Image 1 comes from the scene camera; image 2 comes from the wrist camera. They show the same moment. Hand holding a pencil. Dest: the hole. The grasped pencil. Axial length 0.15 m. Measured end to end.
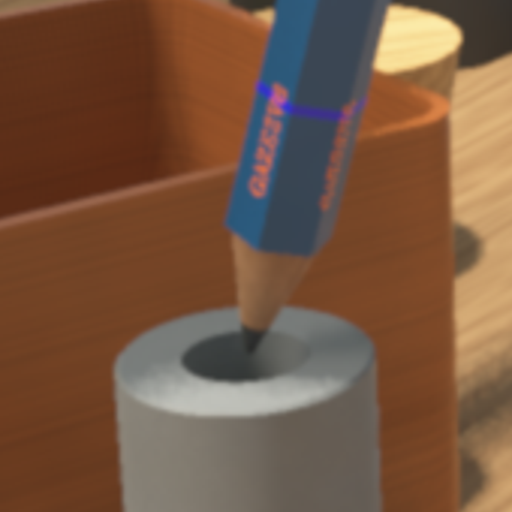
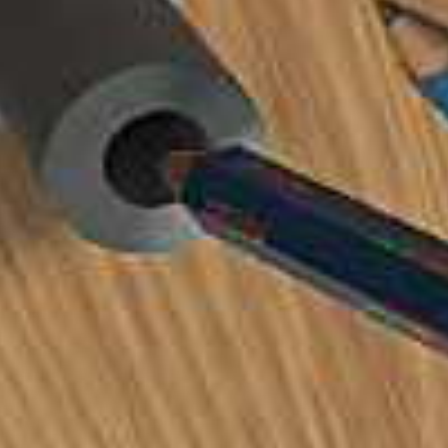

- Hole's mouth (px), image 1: (246, 356)
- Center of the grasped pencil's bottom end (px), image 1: (249, 350)
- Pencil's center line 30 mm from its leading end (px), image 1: (312, 89)
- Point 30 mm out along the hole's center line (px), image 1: (231, 75)
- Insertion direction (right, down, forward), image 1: [-0.01, 0.95, 0.31]
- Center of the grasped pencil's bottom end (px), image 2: (156, 156)
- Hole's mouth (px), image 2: (158, 159)
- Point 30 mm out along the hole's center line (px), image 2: (240, 277)
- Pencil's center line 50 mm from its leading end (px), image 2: (407, 279)
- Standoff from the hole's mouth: 0.3 mm
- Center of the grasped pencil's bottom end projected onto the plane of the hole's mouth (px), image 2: (155, 155)
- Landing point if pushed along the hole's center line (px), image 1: (249, 353)
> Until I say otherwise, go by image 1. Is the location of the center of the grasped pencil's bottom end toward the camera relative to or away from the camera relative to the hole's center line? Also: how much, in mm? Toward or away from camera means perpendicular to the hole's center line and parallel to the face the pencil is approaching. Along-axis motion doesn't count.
Away, 0.6 mm
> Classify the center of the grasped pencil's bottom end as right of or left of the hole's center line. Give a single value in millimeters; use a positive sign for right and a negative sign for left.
0.3
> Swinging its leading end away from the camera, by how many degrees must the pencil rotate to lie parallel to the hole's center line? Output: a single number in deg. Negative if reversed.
-7
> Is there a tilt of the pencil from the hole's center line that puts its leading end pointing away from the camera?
Yes
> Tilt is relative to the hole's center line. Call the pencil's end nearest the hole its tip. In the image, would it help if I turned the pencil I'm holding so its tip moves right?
Yes
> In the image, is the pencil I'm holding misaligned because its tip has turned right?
No
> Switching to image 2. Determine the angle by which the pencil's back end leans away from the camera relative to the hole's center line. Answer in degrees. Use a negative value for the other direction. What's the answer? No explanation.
-1
